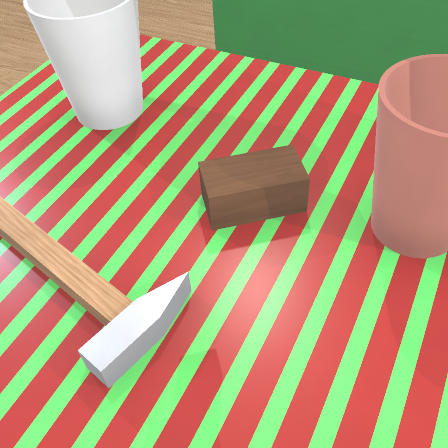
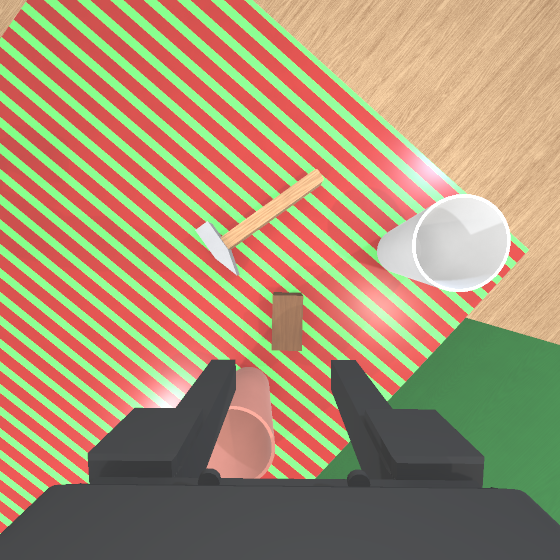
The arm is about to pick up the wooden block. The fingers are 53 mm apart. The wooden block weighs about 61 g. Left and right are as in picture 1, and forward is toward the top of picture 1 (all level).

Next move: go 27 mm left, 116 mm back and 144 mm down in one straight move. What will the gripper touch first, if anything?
Nothing
